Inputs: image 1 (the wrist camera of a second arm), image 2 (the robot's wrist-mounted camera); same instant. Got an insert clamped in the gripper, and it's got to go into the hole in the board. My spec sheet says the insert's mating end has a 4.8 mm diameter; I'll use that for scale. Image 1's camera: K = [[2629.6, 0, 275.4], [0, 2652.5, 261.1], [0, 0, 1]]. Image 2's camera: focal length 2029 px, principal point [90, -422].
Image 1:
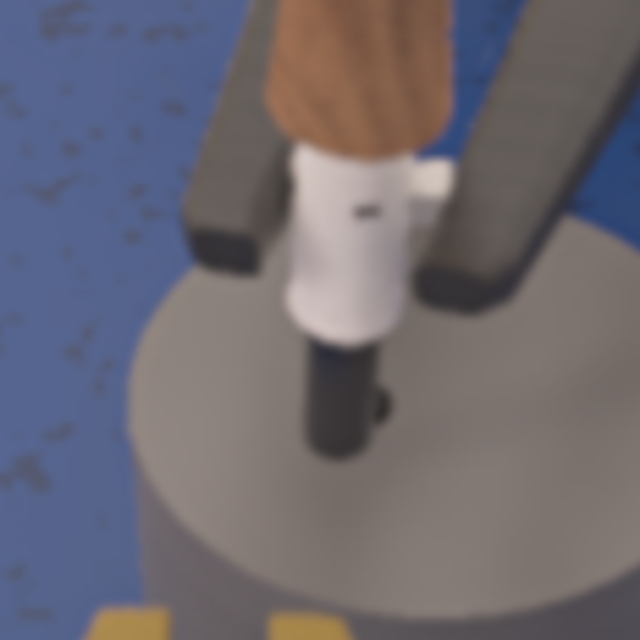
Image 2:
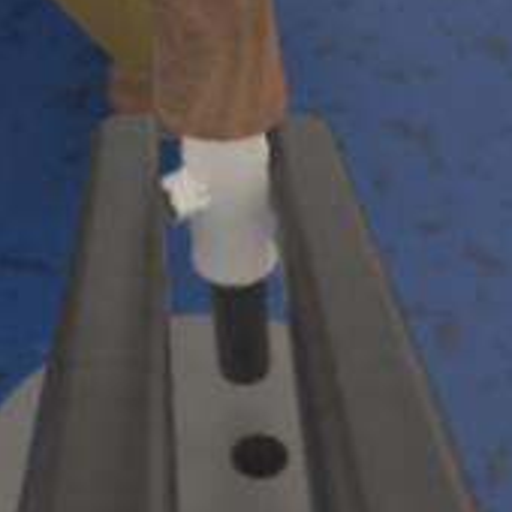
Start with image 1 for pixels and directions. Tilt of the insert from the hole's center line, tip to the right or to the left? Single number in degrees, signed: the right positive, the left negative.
-3

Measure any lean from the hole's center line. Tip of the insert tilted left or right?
Left

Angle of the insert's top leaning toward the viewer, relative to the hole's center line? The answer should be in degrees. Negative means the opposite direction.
1

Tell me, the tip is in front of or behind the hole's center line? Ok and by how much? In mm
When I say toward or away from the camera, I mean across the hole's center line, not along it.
6 mm in front

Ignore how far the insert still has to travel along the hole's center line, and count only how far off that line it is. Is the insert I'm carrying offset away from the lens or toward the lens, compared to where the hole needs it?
It's offset toward the lens.
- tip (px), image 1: [337, 437]
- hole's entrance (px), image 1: [357, 405]
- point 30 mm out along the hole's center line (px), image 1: [357, 46]
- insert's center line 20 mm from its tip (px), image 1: [352, 203]
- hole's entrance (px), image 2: [259, 456]
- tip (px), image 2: [245, 368]
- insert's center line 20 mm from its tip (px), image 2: [227, 179]
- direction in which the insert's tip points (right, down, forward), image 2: [0.10, 0.93, 0.36]
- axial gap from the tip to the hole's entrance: 3 mm
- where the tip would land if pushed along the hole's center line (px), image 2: [245, 399]
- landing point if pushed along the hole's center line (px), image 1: [337, 474]
